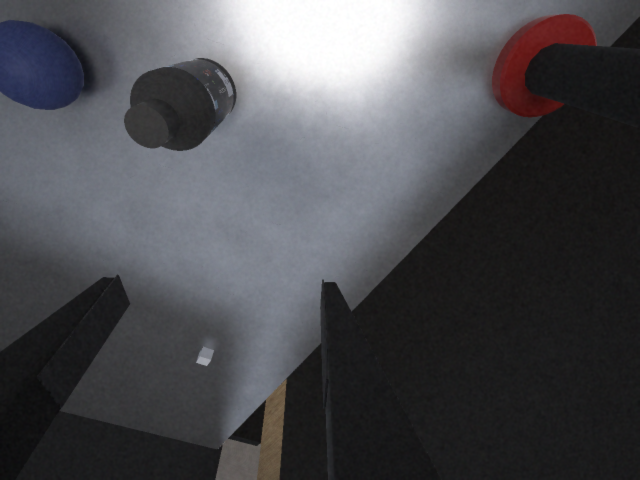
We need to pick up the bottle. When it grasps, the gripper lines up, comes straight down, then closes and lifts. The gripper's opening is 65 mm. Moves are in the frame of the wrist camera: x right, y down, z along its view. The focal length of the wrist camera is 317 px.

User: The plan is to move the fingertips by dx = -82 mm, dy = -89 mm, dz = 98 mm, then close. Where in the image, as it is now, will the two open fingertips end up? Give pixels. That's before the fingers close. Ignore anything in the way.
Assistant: [91, 126] and [194, 130]

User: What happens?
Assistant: The fingers miss it, and close on air.
